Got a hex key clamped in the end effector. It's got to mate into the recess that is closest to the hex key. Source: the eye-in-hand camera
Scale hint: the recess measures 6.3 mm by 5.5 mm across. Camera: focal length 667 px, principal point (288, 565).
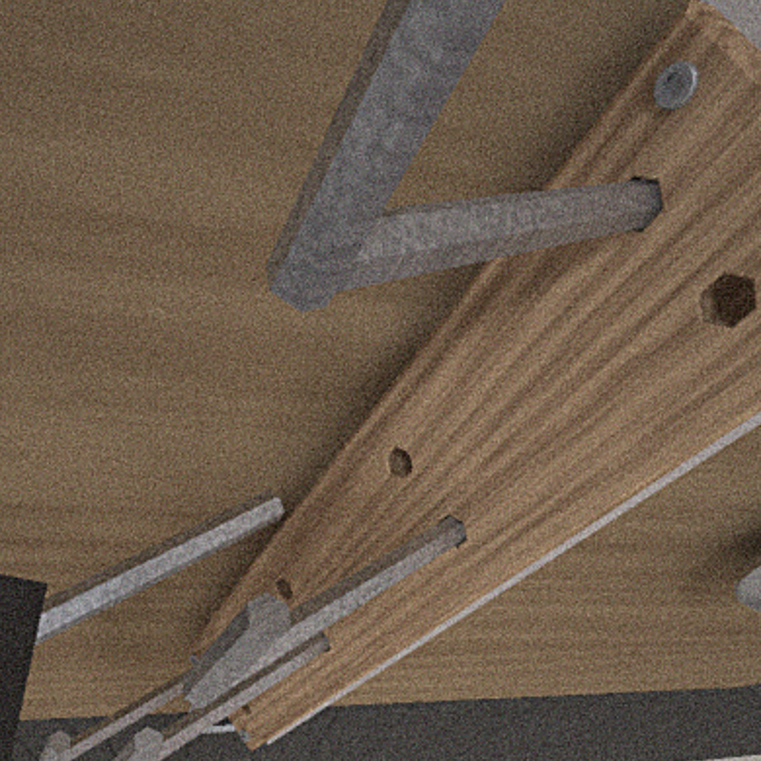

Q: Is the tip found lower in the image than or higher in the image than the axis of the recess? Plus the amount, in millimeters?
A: Higher, 2.6 mm

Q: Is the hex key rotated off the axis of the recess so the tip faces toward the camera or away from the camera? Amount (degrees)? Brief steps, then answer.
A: If it were straight, the hex key would be seen about 53° from end-on
It's seen about 63° from end-on
Its rear end leans 63 - 53 = 10° away from the camera, so its tip points toward the camera
Answer: Toward, 10°

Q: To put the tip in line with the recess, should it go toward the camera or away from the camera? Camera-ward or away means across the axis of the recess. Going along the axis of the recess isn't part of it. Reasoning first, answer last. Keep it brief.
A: Tip at (275, 503), recess at (398, 463)
Gap along the axis ≈ 26.0 mm
Pushed straight in, it lands at (374, 459)
Its miss has a component of 20.6 px away from the camera
Scale that way ≈ 3.95 px/mm
Offset = 20.6 / 3.95 = 5.2 mm
Answer: Toward
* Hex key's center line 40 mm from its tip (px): (53, 615)
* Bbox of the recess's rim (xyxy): [385, 447, 411, 478]
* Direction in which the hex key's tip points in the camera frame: [0.79, -0.44, 0.43]
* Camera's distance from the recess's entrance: 12.7 cm
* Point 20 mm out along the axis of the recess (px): (324, 497)
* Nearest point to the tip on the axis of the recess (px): (299, 509)
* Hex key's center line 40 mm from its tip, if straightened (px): (58, 601)
